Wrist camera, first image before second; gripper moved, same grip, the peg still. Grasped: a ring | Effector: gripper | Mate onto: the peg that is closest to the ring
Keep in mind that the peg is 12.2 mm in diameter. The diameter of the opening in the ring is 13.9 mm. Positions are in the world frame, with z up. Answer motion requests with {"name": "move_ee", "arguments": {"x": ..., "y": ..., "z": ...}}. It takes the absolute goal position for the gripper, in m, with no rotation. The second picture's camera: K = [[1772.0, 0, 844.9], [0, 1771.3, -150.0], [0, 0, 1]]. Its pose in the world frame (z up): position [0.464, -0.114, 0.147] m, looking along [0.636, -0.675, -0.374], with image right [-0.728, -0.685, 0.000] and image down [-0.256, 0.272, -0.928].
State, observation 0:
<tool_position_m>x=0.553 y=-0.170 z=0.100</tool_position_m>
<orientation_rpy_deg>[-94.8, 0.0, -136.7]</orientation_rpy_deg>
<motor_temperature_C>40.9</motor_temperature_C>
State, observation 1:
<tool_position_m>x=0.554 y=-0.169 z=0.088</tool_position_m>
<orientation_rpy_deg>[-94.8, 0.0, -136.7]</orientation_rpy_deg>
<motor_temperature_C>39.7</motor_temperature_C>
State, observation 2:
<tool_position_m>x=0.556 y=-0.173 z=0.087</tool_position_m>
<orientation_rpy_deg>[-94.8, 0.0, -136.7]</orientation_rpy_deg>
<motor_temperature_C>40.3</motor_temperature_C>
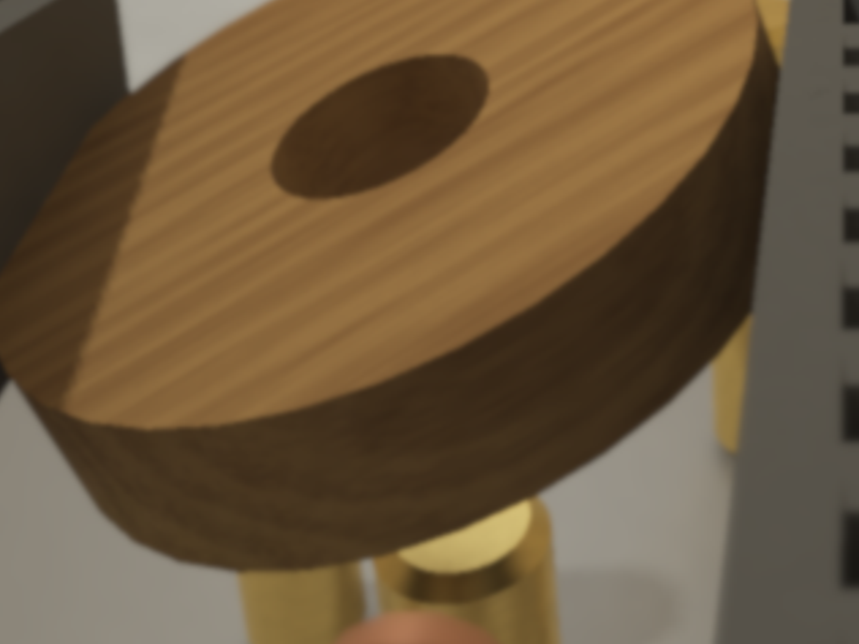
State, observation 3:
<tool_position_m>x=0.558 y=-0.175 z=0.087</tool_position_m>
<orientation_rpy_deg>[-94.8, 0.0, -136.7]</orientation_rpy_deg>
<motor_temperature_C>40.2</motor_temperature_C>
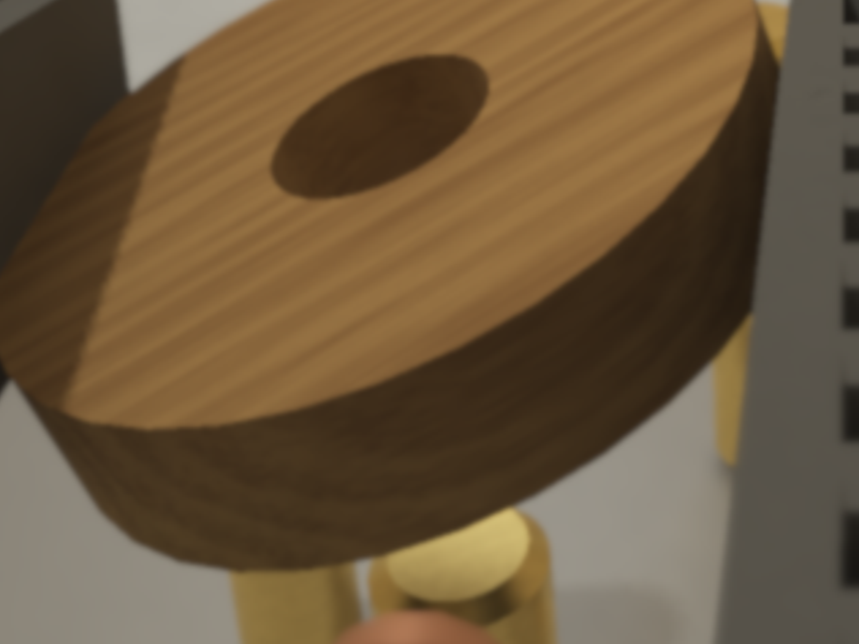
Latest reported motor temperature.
40.2 C

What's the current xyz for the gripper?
x=0.558 y=-0.175 z=0.087

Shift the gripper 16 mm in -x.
{"name": "move_ee", "arguments": {"x": 0.542, "y": -0.175, "z": 0.087}}

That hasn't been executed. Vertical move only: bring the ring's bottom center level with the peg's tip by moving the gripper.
{"name": "move_ee", "arguments": {"x": 0.558, "y": -0.175, "z": 0.065}}

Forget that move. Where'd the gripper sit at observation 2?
x=0.556 y=-0.173 z=0.087
